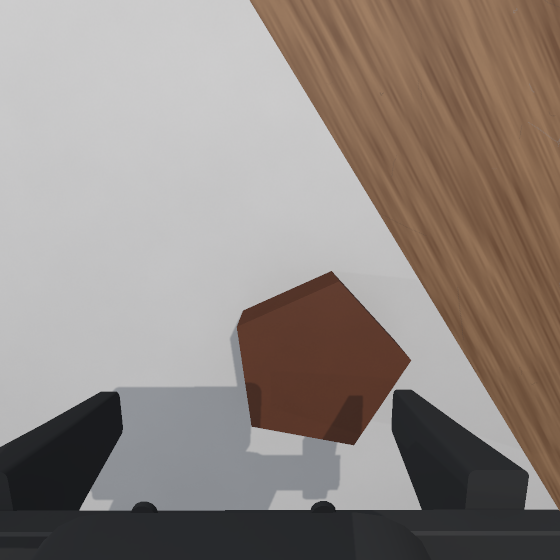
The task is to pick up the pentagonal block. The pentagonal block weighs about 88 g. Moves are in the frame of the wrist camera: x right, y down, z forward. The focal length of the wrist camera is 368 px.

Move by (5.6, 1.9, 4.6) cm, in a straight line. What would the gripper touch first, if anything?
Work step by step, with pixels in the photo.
Path of the gripper's tip: (256, 411) to (381, 415)
Height above the table: 6.1 cm to 1.9 cm
After 6.4 cm, a finger hits the pentagonal block at (263, 403).
Answer: The pentagonal block
